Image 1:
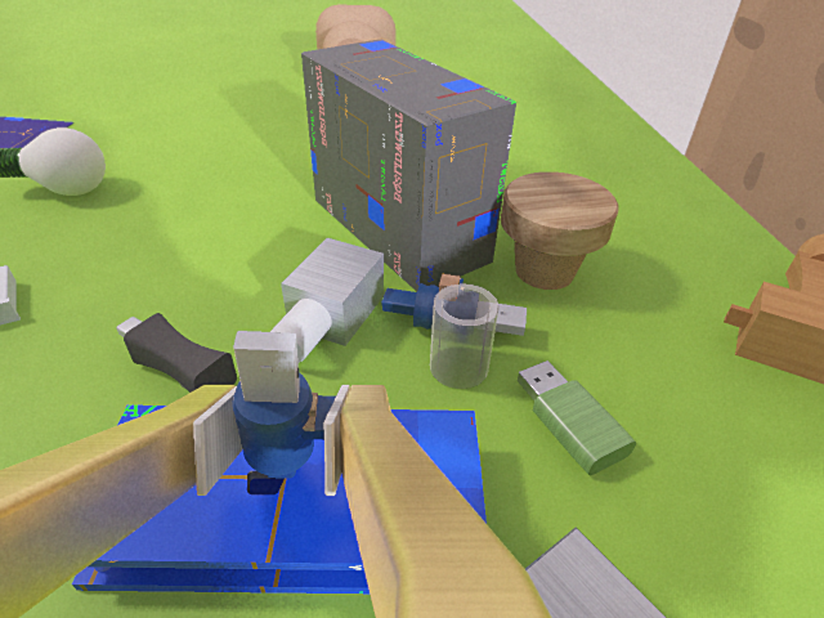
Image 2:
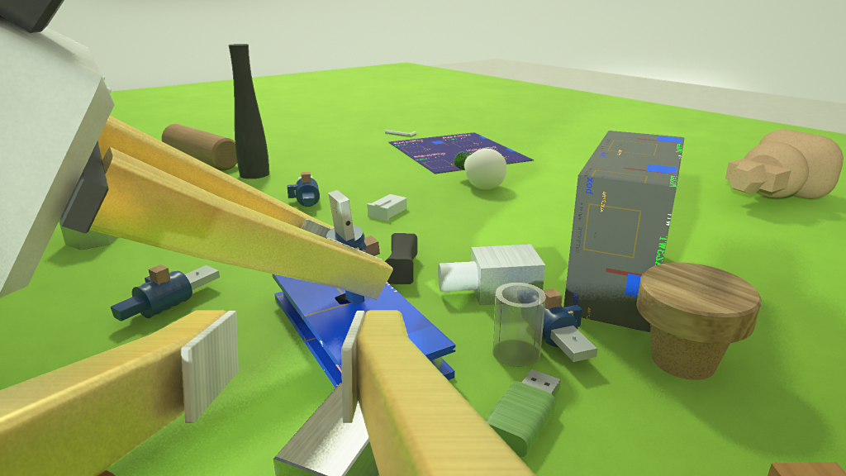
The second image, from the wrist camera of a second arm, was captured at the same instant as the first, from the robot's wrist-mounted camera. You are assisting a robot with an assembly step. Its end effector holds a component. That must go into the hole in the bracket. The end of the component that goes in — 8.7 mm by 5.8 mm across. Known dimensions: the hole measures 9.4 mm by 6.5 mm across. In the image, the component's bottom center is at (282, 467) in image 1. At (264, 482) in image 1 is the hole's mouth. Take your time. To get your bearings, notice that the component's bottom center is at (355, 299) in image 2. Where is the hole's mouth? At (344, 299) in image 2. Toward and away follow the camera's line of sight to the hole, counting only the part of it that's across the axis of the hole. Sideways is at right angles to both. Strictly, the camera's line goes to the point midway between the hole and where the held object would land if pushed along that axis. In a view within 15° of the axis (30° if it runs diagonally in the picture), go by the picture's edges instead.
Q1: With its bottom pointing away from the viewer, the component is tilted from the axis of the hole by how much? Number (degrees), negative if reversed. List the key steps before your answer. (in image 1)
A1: Bottom at (282, 467)
50 mm back along its center line: (266, 346)
If it were straight, that would be at (250, 322)
The difference has a component of 25.5 px toward the viewer
At about 3.46 px/mm, that's 25.5 / 3.46 = 7.4 mm
Its upper end leans asin(7.4 / 50) = 9° that way, so its bottom points away from the viewer
Answer: 9

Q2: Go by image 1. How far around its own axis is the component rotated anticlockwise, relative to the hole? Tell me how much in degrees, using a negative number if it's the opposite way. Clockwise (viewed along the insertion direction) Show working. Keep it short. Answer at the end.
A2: Across its bottom, its midline runs from (265, 467) to (298, 468)
Matched to the hole, that would run from (265, 466) to (298, 468)
So it's rolled about 2° anticlockwise
Answer: 2

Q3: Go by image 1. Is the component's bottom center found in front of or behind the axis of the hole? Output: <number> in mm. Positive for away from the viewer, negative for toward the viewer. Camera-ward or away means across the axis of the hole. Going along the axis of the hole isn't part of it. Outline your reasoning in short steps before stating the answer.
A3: Image 1: bottom at (282, 467), hole at (264, 482)
Image 2: bottom at (355, 299), hole at (344, 299)
Let g be the gap along the axis, d the offset away from image 1's camera, and s the offset to the right in image 1
s ≈ 4.8 mm
In image 1 it looks 2.1 mm out along the axis: 0.56 g + 0.83 d - 0.02 s = 2.1
In image 2 it looks -0.4 mm out along the axis: 0.87 g + 0.34 d - 0.36 s = -0.4
Solving: g = 0.7 mm, d = 2.2 mm
Answer: 2.2

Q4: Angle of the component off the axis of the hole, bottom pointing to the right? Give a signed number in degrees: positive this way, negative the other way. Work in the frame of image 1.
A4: -2
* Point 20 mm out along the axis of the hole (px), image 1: (252, 433)
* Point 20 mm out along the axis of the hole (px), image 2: (341, 259)
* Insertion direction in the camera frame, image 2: [0.01, 0.92, 0.40]
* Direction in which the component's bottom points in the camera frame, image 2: [0.07, 0.85, 0.52]
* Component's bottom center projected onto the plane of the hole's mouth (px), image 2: (355, 300)
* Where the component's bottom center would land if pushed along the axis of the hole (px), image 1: (282, 469)

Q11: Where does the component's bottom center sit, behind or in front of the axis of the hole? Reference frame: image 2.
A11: In front

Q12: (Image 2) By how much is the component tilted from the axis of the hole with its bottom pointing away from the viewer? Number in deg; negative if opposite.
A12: 7

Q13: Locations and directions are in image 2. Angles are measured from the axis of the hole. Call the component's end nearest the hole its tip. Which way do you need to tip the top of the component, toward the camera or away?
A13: away
